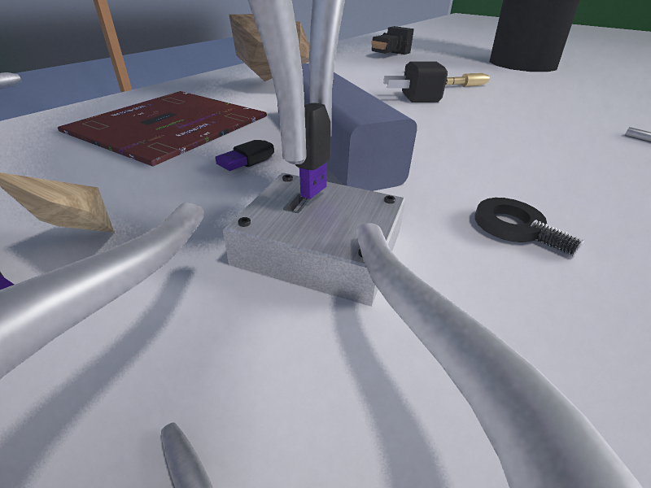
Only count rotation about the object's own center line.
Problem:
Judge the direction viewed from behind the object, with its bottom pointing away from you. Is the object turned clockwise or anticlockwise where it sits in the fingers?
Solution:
Clockwise

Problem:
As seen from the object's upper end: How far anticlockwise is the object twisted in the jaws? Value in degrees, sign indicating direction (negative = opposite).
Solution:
-8.2

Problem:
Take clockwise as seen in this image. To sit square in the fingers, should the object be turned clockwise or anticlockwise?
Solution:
Anticlockwise

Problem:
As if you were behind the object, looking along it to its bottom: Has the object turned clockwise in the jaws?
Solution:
Yes
